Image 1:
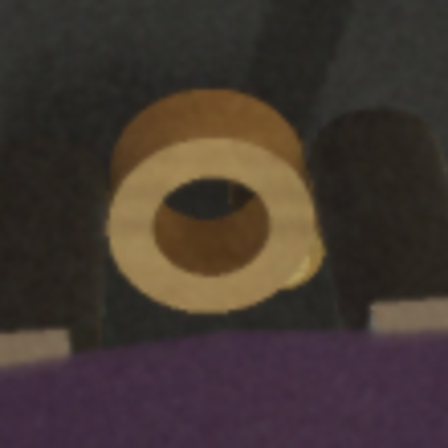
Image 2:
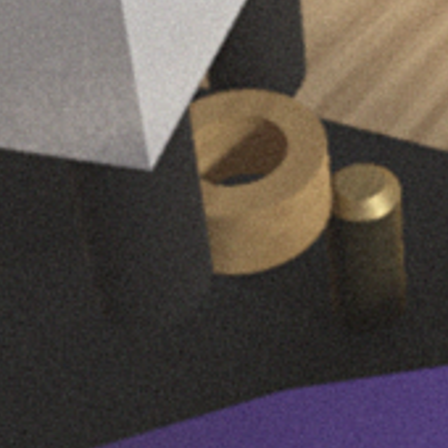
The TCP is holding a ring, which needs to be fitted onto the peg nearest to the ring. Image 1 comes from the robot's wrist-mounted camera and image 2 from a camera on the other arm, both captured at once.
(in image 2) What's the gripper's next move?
Move the ring 11.5 mm right and 1.8 mm away from the camera. Then push it straight on.
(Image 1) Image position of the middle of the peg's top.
(281, 262)
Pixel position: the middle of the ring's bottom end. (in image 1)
(207, 172)
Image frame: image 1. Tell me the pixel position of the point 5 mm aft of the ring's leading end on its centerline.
(210, 206)
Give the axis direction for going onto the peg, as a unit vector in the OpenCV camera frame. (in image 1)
[-0.03, -0.35, 0.94]
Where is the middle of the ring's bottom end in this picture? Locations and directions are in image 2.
(244, 208)
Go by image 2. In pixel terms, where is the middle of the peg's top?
(360, 181)
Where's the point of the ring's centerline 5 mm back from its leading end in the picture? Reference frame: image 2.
(239, 171)
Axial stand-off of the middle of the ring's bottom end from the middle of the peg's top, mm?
0.1 mm
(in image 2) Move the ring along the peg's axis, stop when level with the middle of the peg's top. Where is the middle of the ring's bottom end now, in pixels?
(244, 209)
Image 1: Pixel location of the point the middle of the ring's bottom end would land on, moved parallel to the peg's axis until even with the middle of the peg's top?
(207, 171)
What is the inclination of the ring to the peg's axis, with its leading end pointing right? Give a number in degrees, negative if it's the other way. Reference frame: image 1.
0.0
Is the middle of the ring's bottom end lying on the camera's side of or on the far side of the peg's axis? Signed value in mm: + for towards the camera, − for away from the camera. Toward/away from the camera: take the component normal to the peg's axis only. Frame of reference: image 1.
10.3
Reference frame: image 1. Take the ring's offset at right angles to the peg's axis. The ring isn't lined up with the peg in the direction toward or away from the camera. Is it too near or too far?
Too near
